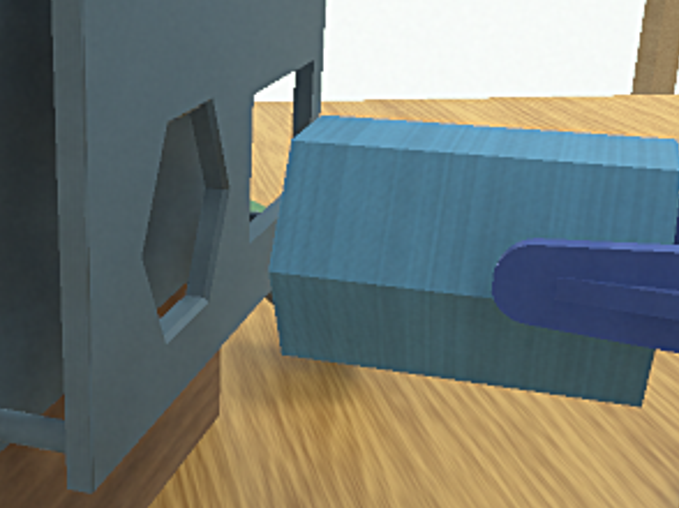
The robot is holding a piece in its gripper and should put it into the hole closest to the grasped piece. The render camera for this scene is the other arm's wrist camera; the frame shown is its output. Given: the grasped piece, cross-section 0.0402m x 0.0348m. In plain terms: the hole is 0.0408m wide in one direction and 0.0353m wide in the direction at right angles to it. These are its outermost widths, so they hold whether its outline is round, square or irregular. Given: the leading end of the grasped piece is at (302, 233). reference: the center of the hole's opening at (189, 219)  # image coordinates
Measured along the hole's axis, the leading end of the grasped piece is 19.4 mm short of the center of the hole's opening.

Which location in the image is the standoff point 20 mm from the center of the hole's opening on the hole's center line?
(306, 232)
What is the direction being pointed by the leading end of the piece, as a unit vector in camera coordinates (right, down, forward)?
[-0.93, -0.13, 0.35]
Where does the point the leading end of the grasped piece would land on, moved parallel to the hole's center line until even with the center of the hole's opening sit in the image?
(189, 221)
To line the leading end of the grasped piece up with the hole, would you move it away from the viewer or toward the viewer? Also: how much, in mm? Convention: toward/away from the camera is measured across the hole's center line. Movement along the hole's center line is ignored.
0 mm
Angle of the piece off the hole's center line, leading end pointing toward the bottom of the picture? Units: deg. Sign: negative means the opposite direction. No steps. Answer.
0
